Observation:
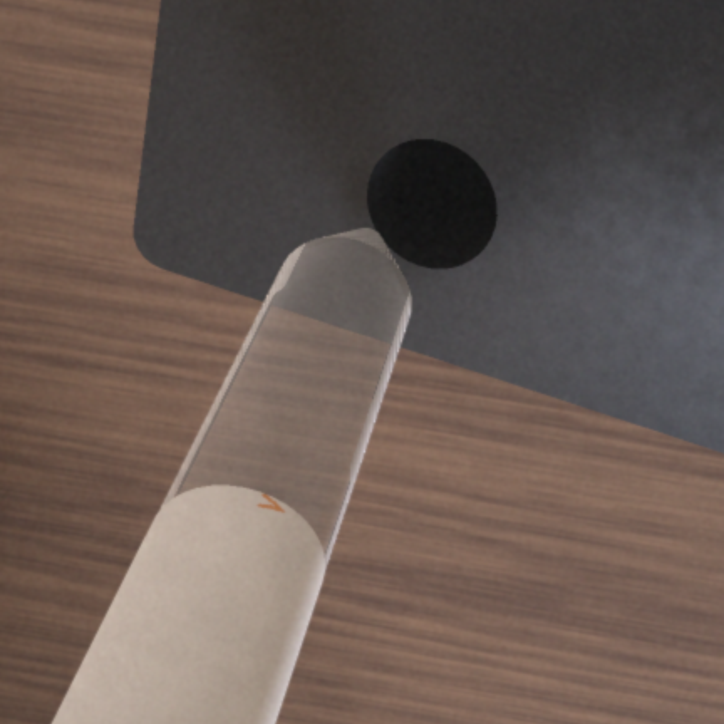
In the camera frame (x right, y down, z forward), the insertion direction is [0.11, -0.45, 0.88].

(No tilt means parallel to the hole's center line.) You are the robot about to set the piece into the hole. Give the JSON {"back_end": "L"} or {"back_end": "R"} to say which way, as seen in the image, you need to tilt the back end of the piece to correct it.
{"back_end": "L"}

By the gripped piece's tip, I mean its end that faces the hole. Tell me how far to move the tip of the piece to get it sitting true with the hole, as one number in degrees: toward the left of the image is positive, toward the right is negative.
-6.4°

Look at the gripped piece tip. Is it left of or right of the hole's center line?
left

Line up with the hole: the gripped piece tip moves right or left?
right

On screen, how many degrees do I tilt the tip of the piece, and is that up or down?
9.1°, down

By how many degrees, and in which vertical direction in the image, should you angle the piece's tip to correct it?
9.1° down

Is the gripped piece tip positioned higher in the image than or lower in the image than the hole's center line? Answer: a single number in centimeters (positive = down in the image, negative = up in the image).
0.3

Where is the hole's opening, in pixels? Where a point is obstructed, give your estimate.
(431, 205)

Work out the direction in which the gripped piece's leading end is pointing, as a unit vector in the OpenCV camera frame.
[0.00, -0.59, 0.81]

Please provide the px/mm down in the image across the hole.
10.8

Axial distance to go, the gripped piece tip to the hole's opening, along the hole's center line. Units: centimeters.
0.3 cm

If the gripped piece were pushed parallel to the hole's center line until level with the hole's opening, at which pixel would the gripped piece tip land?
(376, 233)

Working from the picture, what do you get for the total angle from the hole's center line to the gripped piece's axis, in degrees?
11.1°
